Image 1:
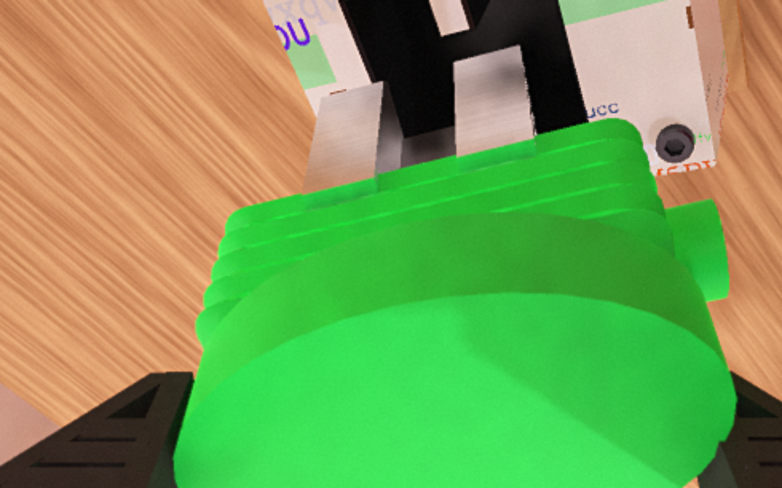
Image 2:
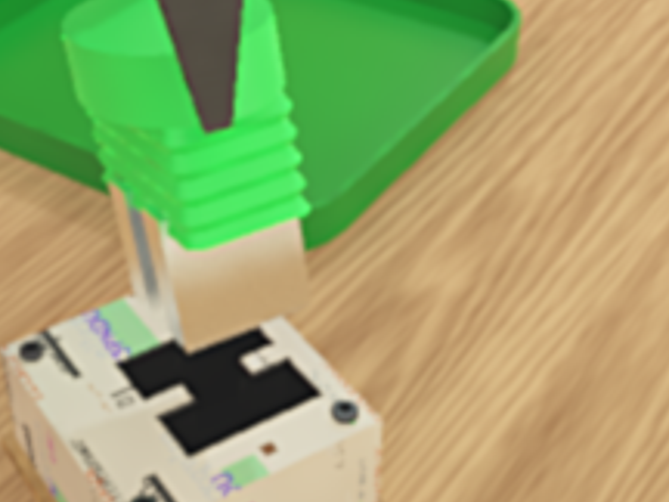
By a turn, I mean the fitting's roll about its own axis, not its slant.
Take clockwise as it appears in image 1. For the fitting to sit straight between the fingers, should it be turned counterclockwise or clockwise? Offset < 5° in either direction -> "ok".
clockwise
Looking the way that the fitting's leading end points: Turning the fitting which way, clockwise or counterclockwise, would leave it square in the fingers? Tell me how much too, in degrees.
clockwise, 14.3°
